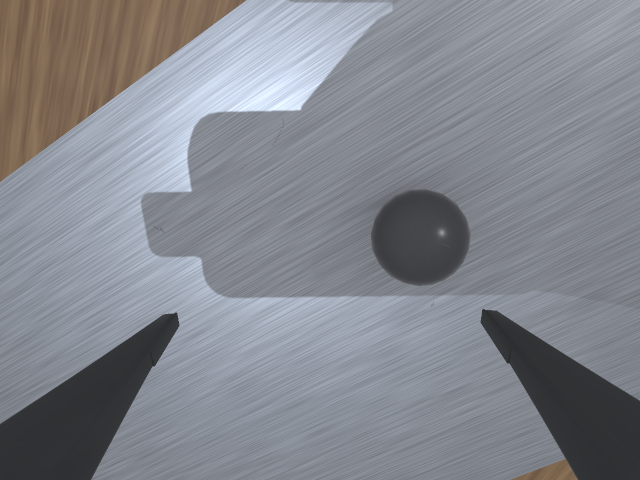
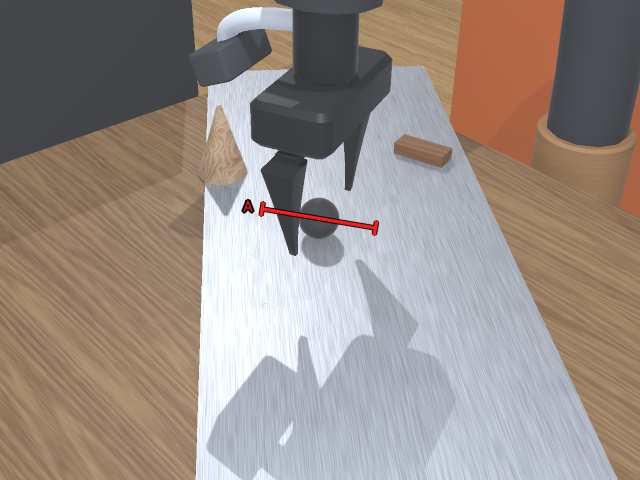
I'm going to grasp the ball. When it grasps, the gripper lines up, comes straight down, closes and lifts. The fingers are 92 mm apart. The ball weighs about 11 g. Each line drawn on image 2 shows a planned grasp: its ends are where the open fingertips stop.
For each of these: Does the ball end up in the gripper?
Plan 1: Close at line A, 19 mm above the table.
Yes.
